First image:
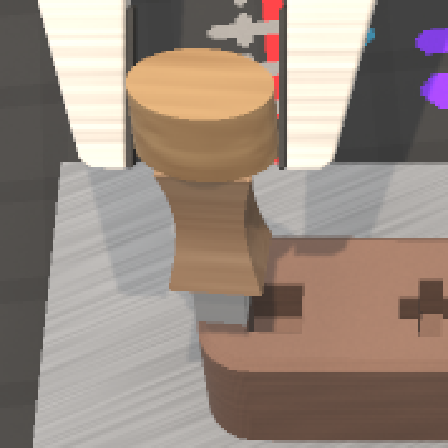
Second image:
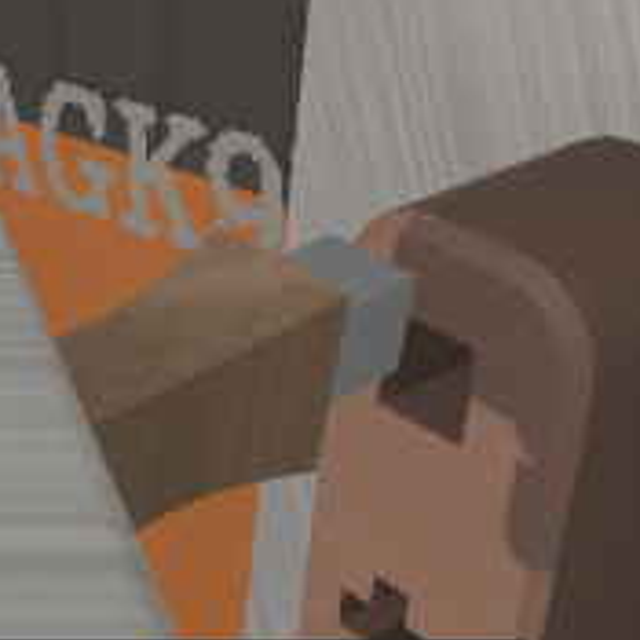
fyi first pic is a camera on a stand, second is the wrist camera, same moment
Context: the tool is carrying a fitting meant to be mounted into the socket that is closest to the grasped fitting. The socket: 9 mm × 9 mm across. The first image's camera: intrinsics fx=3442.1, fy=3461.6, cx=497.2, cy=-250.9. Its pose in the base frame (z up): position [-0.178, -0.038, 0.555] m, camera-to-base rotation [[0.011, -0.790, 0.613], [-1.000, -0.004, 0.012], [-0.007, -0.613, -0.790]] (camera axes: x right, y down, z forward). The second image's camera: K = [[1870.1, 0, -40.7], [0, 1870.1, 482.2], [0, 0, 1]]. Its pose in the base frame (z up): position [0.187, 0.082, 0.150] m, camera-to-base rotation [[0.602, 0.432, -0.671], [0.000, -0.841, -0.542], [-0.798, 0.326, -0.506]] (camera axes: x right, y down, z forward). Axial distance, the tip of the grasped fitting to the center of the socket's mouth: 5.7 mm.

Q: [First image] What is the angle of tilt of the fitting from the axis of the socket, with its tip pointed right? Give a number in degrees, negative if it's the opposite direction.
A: -1

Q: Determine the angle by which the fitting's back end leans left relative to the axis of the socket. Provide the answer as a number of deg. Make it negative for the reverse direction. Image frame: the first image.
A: -1

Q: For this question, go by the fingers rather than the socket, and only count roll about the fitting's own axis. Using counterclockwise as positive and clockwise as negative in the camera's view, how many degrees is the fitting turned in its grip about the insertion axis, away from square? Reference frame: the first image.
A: -4°

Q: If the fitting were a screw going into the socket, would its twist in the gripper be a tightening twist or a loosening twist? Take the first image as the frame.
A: It would be a tightening twist of 4 degrees.

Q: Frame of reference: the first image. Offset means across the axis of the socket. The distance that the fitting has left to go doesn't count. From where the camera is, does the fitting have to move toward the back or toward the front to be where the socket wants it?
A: back

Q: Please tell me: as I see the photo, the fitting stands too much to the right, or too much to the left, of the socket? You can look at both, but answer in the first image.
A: Too much to the left

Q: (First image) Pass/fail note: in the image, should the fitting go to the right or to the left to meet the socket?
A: To the right

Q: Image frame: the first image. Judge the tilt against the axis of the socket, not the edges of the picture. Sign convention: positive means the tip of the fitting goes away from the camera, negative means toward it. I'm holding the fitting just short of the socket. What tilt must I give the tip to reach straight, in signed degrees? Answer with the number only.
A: 5
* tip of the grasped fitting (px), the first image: (225, 302)
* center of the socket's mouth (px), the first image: (275, 307)
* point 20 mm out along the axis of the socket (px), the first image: (268, 247)
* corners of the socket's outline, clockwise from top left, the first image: (250, 283), (303, 283), (300, 331), (247, 330)
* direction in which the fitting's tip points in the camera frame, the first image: [0.01, 0.68, 0.73]
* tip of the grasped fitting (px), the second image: (366, 300)
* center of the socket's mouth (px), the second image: (424, 378)
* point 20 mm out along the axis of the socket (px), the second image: (247, 457)
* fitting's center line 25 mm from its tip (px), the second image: (148, 408)
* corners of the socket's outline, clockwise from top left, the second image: (389, 309), (475, 351), (459, 448), (376, 403)
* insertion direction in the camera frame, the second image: [0.80, -0.33, 0.51]
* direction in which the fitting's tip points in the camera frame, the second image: [0.74, -0.36, 0.56]
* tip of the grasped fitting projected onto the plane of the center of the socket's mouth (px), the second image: (414, 280)
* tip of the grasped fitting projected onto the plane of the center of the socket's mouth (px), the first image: (227, 319)

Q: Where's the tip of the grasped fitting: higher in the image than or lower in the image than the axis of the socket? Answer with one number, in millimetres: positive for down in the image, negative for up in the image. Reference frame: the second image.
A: -7.6
